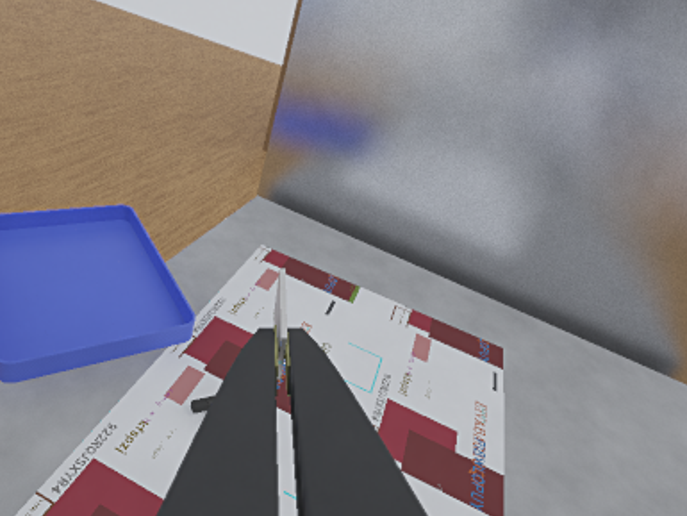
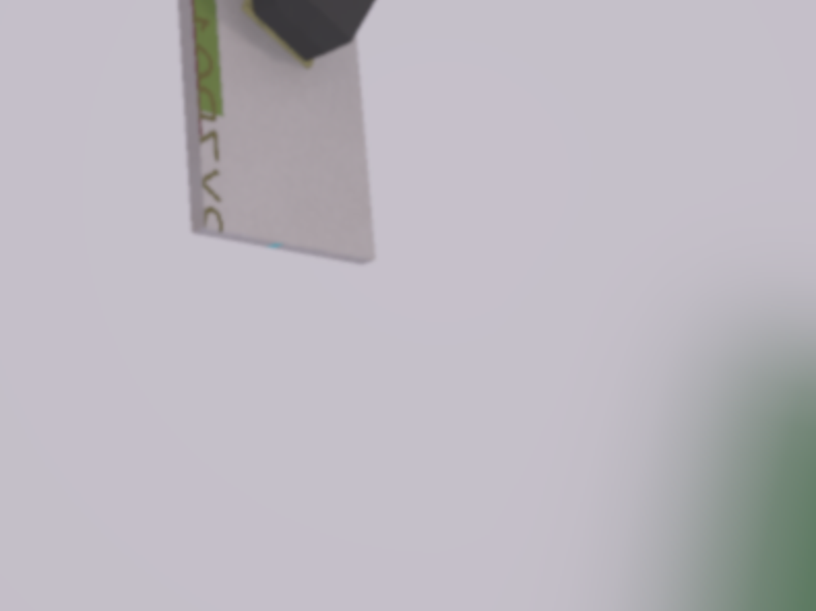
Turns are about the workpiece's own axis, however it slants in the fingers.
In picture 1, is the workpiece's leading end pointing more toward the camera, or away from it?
Away
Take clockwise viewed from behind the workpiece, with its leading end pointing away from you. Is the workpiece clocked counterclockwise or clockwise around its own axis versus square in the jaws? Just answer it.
Clockwise
